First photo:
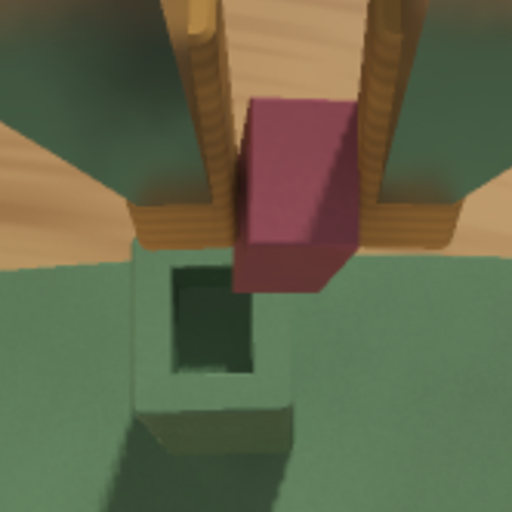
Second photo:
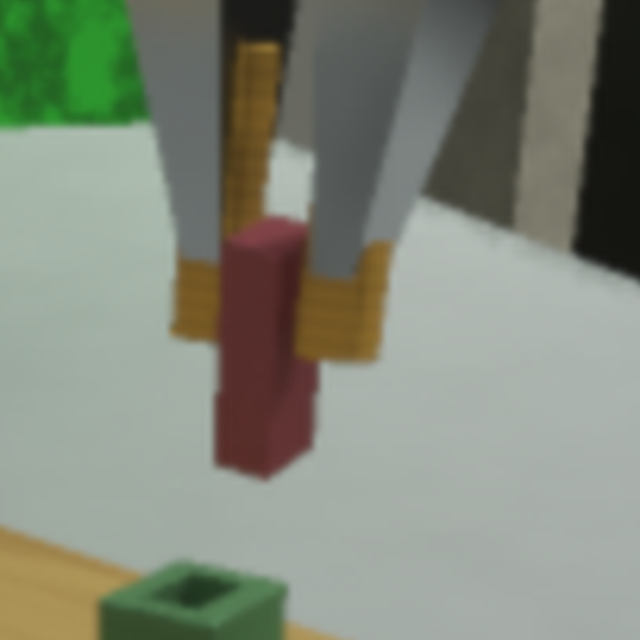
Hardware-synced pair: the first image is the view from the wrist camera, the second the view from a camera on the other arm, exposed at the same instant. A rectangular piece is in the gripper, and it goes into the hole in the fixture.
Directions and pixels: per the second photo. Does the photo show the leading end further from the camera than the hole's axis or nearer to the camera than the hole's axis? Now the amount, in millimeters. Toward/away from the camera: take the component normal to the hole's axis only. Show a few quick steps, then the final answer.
The second photo: leading end at [263, 458], hole at [193, 590]
The first photo: leading end at [275, 234], hole at [211, 319]
Let g be the gap along the axis, d the offset away from the second photo's camera, and s the offset to the right in the second photo
s ≈ 9.0 mm
In the second photo it looks 17.0 mm out along the axis: 0.95 g + 0.3 d = 17.0
In the first photo it looks 6.6 mm out along the axis: 0.26 g + 0.93 d + 0.25 s = 6.6
Solving: g = 18.0 mm, d = -0.4 mm
Final answer: 0.4 mm nearer

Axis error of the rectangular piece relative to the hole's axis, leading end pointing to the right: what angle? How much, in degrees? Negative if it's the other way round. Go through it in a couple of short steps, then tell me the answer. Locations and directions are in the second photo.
Leading end at [263, 458]
20 mm back along its center line: [272, 303]
If it were straight, that would be at [270, 295]
The difference has a component of 1.7 px to the right
At about 7.79 px/mm, that's 1.7 / 7.79 = 0.2 mm
Its back end leans asin(0.2 / 20) = 1° that way, so its leading end points to the left
Final answer: -1

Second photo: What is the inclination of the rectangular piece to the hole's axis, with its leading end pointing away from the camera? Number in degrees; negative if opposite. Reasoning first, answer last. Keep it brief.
If it were straight, the rectangular piece would be seen about 76° from end-on
It's seen about 66° from end-on
Its back end leans 76 - 66 = 10° nearer to the camera, so its leading end points further from the camera
Final answer: 10

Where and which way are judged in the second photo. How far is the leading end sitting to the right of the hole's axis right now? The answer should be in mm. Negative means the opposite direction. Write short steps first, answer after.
Leading end at [263, 458], hole at [193, 590]
Gap along the axis ≈ 17.9 mm
Pushed straight in, it lands at [257, 592]
Its miss has a component of 63.9 px to the right
Scale that way ≈ 7.12 px/mm
Offset = 63.9 / 7.12 = 9.0 mm
Final answer: 9.0
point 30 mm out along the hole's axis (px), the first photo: [187, 241]
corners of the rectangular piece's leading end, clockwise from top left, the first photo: [233, 177], [318, 178], [317, 293], [232, 293]
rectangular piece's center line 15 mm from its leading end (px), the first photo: [289, 205]
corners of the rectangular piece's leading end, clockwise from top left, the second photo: [211, 466], [259, 434], [314, 450], [267, 483]
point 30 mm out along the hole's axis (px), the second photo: [199, 359]
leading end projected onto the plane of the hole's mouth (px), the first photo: [278, 282]

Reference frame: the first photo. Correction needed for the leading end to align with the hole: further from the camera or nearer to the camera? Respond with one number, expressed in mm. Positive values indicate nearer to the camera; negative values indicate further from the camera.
3.2

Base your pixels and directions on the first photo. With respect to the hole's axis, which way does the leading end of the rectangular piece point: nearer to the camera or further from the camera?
further

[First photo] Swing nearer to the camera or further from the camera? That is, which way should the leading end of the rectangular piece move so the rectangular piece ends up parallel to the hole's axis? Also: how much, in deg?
9° nearer
